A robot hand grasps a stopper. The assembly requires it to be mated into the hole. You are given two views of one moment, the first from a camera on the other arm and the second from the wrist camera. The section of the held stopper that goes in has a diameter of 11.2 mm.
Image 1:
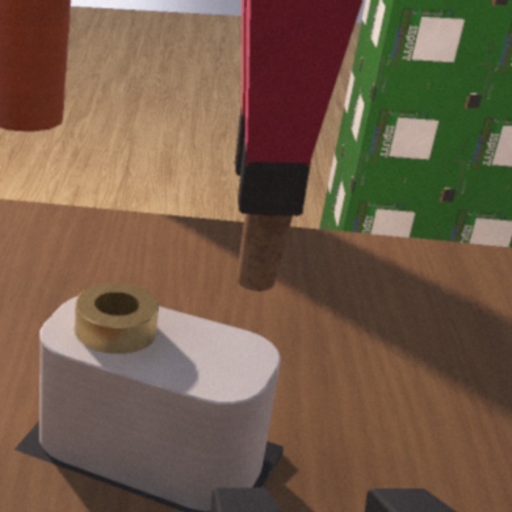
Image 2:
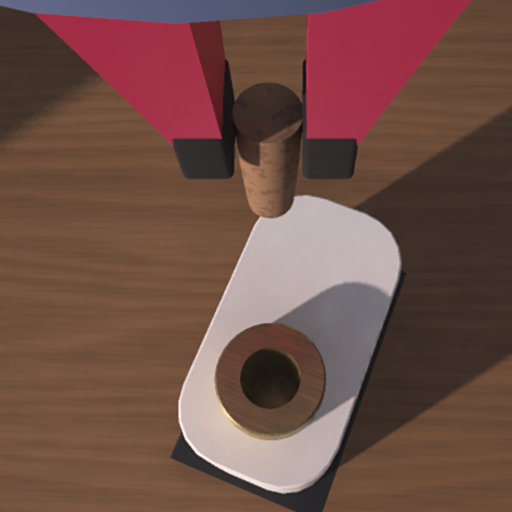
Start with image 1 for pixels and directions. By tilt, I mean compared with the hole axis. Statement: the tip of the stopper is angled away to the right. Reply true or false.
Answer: false
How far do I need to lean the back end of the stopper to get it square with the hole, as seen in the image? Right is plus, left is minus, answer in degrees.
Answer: -2.3°
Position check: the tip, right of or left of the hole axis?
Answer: right
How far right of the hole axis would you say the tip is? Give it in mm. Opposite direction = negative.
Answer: 35.2
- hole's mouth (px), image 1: (116, 303)
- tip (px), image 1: (255, 281)
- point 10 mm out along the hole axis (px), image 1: (118, 271)
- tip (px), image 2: (270, 196)
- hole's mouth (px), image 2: (270, 377)
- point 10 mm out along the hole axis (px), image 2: (268, 369)
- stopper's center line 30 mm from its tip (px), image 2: (268, 123)
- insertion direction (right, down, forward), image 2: [0.00, 0.39, 0.92]
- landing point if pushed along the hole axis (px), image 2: (272, 213)
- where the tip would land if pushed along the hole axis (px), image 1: (250, 312)
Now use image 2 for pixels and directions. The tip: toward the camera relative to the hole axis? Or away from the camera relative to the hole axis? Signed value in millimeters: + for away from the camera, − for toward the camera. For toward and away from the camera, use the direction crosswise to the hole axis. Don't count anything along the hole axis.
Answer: 35.0
